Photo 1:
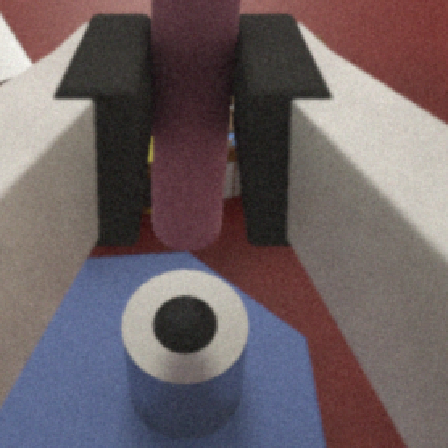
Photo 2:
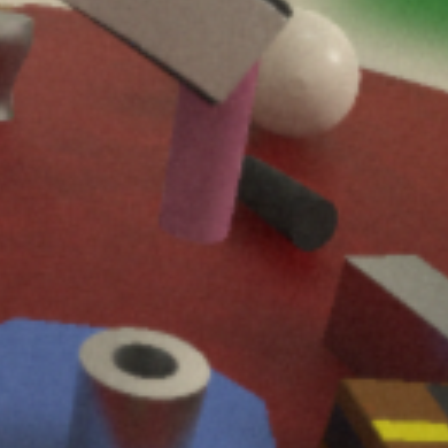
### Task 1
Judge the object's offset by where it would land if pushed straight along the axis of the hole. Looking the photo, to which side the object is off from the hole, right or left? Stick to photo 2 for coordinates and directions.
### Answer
Right

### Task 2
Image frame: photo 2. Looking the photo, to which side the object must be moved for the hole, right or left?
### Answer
Left

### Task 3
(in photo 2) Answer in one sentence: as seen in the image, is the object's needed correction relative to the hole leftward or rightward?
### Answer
Its needed correction is leftward.

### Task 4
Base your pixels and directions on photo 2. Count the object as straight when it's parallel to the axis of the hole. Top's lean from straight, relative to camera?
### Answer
2° toward the camera.

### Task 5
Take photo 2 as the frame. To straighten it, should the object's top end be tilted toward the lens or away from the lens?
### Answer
Away from the lens, 2 degrees.

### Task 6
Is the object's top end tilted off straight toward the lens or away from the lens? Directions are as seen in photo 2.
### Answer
Toward the lens, 2 degrees.
